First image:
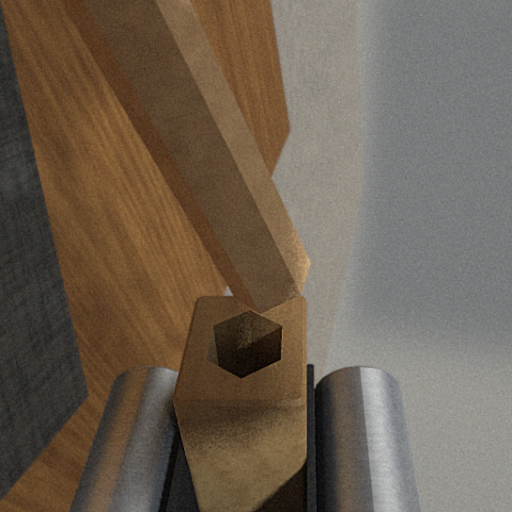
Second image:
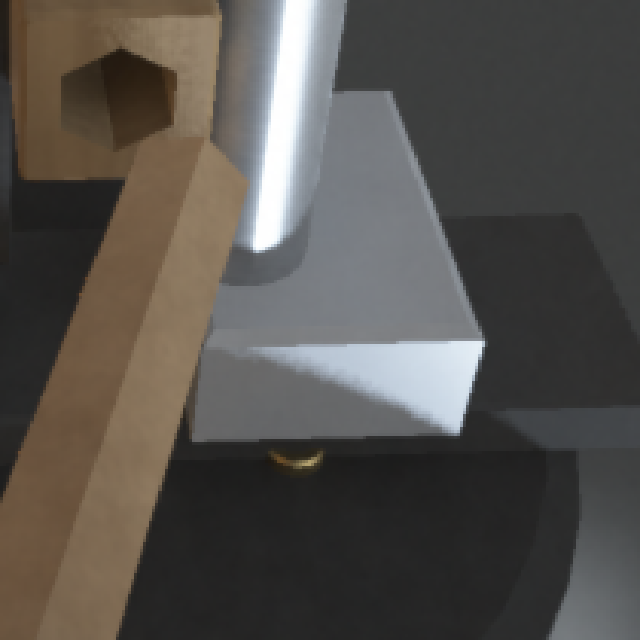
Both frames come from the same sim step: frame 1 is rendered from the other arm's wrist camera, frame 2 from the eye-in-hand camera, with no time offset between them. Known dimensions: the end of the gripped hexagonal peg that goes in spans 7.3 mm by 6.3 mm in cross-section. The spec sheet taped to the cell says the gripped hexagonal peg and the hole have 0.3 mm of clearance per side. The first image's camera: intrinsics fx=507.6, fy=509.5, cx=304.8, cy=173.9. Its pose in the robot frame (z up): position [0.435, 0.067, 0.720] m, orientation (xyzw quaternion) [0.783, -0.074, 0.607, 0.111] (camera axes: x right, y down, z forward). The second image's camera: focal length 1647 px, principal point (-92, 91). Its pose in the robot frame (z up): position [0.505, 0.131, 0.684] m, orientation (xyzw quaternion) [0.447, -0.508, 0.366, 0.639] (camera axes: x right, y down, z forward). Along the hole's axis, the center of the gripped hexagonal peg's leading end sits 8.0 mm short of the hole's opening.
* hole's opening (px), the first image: (245, 342)
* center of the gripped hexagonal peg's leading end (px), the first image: (273, 281)
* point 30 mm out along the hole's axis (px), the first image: (215, 32)
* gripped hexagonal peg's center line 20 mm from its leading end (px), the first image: (165, 75)
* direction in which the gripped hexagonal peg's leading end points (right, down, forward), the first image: [0.34, 0.80, 0.49]
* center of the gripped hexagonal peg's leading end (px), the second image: (185, 184)
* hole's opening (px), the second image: (117, 101)
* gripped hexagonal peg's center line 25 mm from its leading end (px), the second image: (70, 519)
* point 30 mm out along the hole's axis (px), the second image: (188, 501)
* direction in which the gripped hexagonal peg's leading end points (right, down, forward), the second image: [0.33, -0.56, 0.76]
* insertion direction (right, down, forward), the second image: [-0.01, -0.60, 0.80]
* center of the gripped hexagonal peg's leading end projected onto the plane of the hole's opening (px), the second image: (166, 98)
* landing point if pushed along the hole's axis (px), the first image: (276, 341)
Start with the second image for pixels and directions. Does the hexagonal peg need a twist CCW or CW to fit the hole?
It needs a 14° twist CCW.
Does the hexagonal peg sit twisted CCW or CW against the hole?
It sits twisted 14° CW.
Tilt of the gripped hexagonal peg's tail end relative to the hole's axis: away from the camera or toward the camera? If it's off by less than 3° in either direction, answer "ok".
toward
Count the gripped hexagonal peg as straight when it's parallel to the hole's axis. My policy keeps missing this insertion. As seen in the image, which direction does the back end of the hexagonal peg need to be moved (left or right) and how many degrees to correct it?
Right, 19 degrees
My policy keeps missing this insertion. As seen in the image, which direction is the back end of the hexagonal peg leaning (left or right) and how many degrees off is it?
Left, 19 degrees
